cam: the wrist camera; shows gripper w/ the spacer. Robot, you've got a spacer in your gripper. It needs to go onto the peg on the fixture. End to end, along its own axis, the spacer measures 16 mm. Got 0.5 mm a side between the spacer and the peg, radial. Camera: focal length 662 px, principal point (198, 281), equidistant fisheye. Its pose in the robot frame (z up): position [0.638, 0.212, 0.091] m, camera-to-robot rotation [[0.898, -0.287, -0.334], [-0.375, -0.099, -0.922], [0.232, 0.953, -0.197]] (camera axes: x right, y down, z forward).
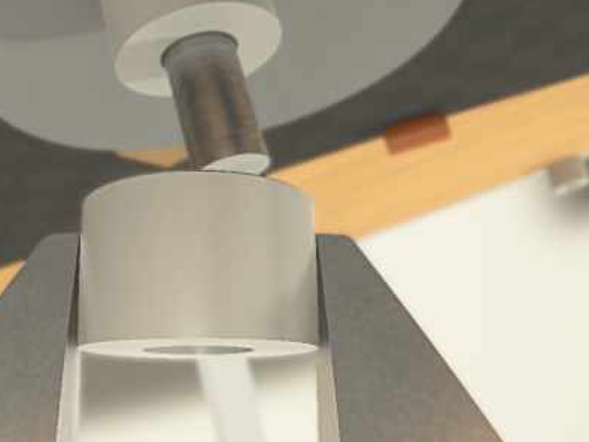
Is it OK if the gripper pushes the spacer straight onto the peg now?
No. Swing the spacer's back end 13 deg right, pivoting on its leading end. Shift the spacer 5.4 mm right and 17.3 mm away from the camera. Then push it straight on.
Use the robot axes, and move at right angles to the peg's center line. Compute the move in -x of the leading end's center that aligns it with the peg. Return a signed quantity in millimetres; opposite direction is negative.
-0.3
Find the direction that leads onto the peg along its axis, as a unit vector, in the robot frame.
[0.00, 0.00, -1.00]
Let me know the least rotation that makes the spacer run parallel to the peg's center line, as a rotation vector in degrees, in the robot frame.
[4, 13, 0]
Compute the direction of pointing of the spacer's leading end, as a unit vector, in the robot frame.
[0.22, -0.07, -0.97]
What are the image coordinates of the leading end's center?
(198, 208)
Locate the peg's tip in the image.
(232, 171)
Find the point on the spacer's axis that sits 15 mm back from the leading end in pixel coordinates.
(198, 341)
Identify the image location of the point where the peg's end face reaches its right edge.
(270, 161)
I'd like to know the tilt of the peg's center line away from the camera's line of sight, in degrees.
70 deg
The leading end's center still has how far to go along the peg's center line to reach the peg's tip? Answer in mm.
9.6 mm
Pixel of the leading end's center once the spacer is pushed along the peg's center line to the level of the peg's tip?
(179, 133)
